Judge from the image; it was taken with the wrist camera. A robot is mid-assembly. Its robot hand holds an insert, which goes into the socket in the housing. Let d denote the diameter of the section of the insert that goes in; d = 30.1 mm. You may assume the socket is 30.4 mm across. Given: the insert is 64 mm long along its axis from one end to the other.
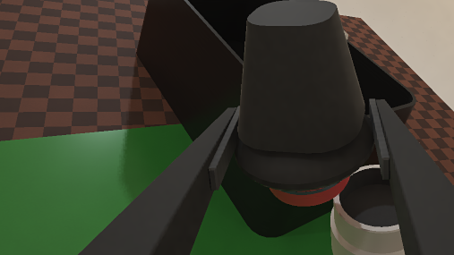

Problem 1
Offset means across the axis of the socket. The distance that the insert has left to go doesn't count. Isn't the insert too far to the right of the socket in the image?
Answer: No
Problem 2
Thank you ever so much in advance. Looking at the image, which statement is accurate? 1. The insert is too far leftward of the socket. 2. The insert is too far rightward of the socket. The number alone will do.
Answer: 1
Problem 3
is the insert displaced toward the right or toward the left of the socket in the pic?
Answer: toward the left
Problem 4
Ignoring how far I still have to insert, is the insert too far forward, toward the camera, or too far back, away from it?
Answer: It's too far forward.
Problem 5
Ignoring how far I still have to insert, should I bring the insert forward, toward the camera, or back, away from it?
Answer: I should bring it back.
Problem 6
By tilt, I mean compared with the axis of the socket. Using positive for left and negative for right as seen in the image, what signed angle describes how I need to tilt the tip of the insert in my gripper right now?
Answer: 1.6°
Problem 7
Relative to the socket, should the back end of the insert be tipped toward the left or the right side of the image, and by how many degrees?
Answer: Toward the right side, 1.6 degrees
